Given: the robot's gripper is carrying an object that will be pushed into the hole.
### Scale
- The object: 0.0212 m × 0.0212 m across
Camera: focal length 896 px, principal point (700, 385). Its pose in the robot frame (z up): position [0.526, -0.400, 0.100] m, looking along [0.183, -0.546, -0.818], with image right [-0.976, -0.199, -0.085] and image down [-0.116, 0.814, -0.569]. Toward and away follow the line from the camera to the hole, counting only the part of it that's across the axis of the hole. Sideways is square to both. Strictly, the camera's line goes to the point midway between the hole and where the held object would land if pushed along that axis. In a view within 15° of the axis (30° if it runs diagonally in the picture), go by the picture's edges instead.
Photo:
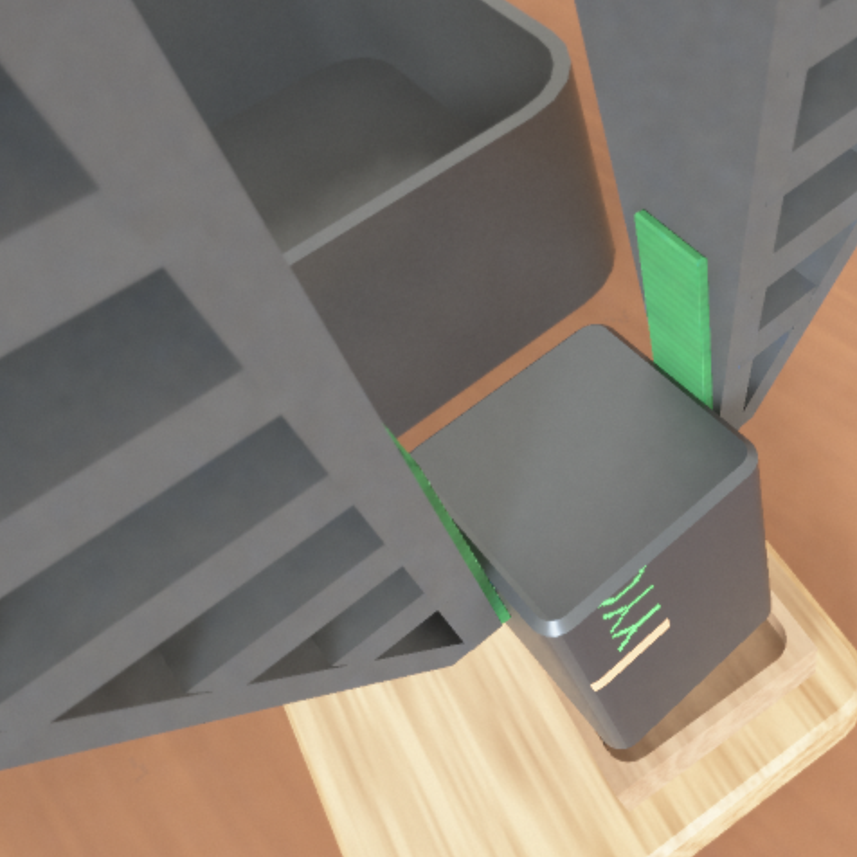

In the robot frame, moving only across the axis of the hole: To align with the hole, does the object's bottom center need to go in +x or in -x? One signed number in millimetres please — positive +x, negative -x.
-0.5
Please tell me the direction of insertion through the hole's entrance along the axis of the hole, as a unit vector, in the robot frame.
[0.00, 0.00, -1.00]
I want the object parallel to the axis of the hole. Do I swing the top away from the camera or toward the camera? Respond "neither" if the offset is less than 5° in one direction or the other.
neither
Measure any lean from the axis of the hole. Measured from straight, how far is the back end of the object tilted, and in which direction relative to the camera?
2°, away from the camera
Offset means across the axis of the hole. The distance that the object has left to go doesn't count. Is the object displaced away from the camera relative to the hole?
No
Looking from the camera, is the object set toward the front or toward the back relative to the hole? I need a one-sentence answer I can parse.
It is set toward the front.
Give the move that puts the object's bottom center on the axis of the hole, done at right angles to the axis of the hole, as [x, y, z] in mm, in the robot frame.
[-0.5, -1.8, 0.0]
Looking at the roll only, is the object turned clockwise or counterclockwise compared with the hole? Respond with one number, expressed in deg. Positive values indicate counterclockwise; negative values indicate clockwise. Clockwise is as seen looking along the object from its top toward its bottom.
8
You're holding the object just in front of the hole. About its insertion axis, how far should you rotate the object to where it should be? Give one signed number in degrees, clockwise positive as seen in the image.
+8°
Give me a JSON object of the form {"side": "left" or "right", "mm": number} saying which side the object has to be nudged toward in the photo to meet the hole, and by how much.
{"side": "right", "mm": 1.4}
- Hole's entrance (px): (654, 622)
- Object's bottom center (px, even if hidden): (634, 608)
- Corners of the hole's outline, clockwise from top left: (518, 602), (682, 495), (797, 644), (621, 774)
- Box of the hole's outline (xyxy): [518, 495, 797, 774]
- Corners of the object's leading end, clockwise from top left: (503, 608), (645, 490), (770, 608), (622, 749)
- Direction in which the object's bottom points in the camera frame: [0.10, 0.60, 0.79]
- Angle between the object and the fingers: 5°
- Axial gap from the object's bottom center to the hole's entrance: 8.7 mm
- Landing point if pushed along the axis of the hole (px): (646, 637)
